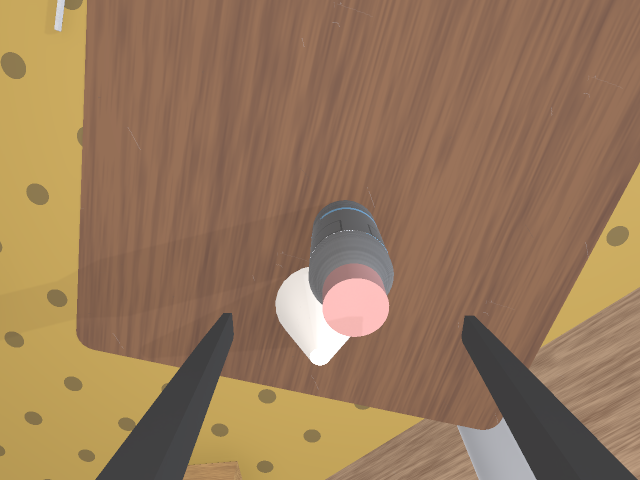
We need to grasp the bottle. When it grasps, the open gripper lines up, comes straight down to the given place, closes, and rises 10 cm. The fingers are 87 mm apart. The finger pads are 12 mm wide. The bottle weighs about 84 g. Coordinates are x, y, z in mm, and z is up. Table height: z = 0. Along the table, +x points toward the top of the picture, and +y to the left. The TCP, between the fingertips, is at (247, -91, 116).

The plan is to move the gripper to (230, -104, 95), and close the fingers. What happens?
A finger catches its edge, and pushes it aside.

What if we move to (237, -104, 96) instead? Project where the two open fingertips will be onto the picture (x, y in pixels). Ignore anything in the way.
(276, 319) and (476, 321)

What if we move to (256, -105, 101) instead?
(274, 285) and (489, 287)

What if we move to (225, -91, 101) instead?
(244, 348) and (444, 351)

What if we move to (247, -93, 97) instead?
(248, 299) and (453, 301)

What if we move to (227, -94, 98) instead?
(253, 340) and (452, 342)

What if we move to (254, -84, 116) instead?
(215, 308) and (448, 310)

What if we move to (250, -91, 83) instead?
(248, 279) and (439, 281)
